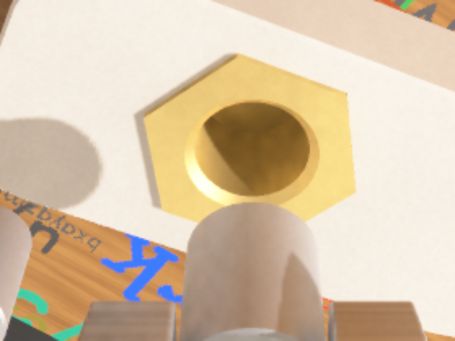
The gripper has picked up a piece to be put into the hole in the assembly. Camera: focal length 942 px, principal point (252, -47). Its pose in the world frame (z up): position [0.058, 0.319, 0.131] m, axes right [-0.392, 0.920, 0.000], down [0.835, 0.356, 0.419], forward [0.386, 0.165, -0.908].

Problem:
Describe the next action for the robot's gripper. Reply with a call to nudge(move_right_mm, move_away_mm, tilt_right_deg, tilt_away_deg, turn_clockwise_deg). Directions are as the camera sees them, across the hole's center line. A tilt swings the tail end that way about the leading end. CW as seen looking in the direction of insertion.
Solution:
nudge(0.0, 0.0, 0, 0, 0)
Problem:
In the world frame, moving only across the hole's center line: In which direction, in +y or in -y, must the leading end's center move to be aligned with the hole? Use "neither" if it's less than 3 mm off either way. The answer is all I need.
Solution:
neither
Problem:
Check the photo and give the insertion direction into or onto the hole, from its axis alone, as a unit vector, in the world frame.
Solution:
[0.00, 0.00, -1.00]
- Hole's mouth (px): (252, 156)
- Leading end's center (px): (252, 254)
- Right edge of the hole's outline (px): (310, 156)
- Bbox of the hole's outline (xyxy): [193, 107, 310, 202]
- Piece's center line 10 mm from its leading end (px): (252, 316)
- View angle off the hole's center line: 37°
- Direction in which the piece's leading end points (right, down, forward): [0.00, -0.42, 0.91]
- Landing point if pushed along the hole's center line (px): (252, 156)
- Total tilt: 0°
